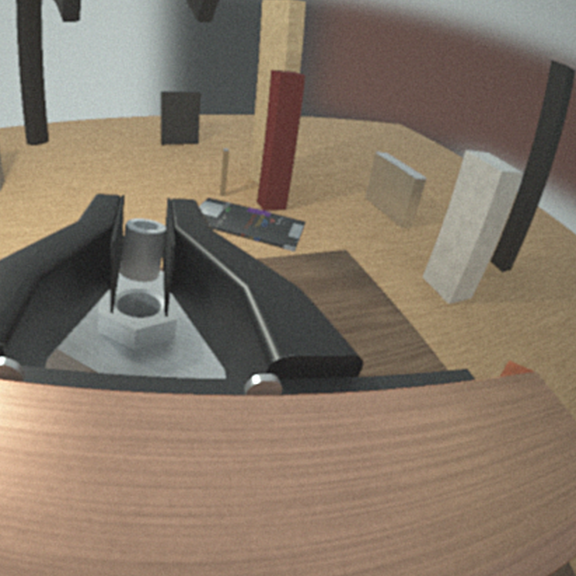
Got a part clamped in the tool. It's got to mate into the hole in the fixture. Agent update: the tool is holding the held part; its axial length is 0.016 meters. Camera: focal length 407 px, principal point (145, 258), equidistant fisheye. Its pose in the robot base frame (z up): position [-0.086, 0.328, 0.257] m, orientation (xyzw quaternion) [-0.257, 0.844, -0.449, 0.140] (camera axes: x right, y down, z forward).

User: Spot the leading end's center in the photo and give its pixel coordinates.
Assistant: (139, 272)
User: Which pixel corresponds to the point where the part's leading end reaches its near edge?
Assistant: (138, 281)
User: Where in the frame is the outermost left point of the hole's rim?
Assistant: (116, 301)
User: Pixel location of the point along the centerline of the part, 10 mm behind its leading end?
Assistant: (143, 243)
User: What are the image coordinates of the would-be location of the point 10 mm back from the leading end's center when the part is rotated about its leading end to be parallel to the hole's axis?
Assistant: (140, 244)
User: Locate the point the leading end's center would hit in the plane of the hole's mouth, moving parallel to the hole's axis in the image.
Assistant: (136, 316)
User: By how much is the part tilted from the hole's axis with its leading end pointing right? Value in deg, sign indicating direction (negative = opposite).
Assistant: -5
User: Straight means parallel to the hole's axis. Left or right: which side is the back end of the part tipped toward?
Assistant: Right
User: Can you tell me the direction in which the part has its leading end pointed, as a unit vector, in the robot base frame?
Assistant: [0.02, 0.24, -0.97]
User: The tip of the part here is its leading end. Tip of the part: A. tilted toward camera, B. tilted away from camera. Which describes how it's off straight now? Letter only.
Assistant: A
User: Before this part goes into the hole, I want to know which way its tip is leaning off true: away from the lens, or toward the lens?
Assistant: Toward the lens
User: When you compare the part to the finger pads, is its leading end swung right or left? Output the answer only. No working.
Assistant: left
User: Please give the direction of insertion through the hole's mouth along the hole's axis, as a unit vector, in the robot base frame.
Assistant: [0.00, 0.11, -0.99]
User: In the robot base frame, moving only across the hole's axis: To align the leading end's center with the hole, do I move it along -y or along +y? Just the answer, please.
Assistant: -y
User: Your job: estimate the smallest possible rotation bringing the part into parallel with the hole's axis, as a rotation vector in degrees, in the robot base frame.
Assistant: [-7, 1, 0]
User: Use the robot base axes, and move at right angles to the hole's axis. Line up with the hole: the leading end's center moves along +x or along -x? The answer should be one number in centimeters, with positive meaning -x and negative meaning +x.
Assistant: -0.39
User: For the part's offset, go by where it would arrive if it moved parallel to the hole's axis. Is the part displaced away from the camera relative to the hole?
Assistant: No
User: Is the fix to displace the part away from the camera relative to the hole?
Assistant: Yes
